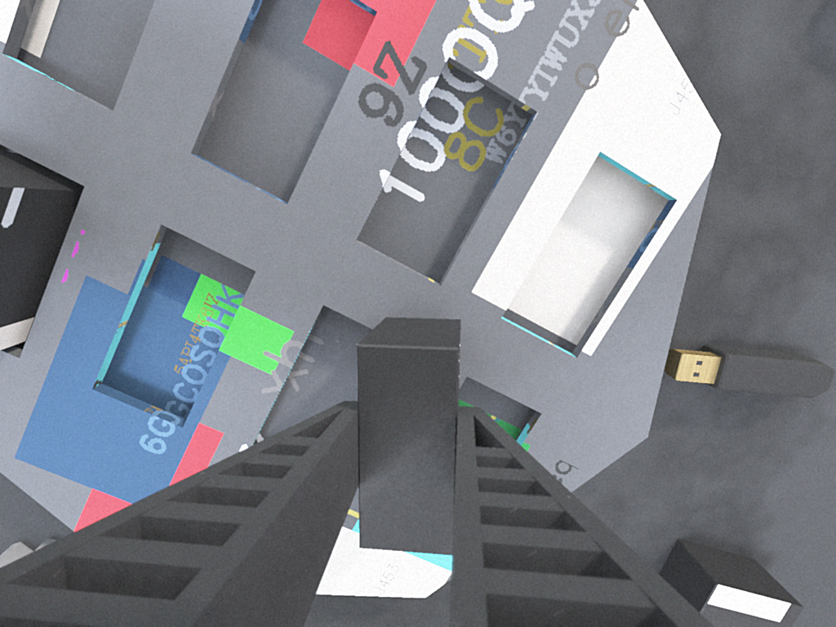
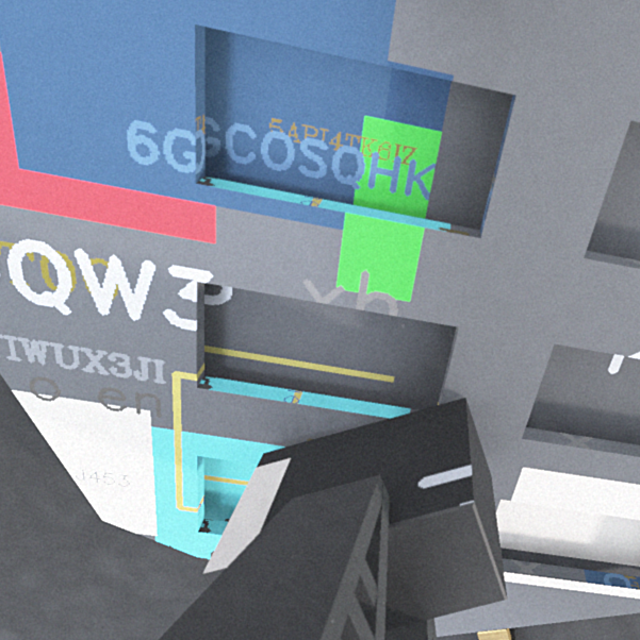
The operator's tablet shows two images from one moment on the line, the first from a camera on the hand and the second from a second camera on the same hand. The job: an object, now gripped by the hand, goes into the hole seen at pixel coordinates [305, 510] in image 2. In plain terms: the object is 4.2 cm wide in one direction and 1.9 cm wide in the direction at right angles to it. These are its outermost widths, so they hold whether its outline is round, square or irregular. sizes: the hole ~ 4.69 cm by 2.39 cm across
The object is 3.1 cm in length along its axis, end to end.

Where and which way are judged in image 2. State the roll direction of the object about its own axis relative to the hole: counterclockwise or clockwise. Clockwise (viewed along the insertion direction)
counterclockwise

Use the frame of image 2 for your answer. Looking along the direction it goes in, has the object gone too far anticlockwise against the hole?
Yes

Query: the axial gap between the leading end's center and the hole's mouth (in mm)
3.2

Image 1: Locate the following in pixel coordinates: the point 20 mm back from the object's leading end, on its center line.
(413, 429)

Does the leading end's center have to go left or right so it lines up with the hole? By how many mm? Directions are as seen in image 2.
12.8 mm left

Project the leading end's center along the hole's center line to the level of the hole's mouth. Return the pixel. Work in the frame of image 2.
(381, 452)

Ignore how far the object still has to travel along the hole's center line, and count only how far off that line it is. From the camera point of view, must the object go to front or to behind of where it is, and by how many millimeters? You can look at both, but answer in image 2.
To behind, 21.3 mm

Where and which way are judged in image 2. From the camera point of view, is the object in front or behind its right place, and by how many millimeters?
In front, 21.3 mm

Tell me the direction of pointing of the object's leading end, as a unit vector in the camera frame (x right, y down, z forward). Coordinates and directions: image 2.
[-0.04, -0.31, 0.95]

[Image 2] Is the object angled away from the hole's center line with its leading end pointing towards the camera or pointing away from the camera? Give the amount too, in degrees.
10 degrees away

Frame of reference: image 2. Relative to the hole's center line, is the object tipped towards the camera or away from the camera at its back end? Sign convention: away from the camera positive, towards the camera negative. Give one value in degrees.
-10

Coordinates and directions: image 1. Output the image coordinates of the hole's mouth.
(462, 464)

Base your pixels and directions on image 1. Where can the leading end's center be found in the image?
(422, 397)

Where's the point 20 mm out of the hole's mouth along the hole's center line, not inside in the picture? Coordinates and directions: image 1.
(475, 512)

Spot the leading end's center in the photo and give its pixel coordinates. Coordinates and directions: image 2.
(379, 463)

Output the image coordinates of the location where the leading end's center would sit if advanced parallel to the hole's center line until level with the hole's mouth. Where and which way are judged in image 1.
(421, 392)

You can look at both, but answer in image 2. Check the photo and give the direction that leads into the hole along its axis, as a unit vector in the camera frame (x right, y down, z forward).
[-0.01, -0.47, 0.88]

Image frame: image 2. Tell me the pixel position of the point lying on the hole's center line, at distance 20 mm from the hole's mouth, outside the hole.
(281, 596)

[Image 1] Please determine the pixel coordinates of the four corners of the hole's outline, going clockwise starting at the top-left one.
(467, 376), (541, 413), (458, 544), (385, 514)

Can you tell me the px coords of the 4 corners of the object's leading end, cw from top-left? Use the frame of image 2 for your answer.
(263, 451), (465, 396), (491, 474), (298, 526)
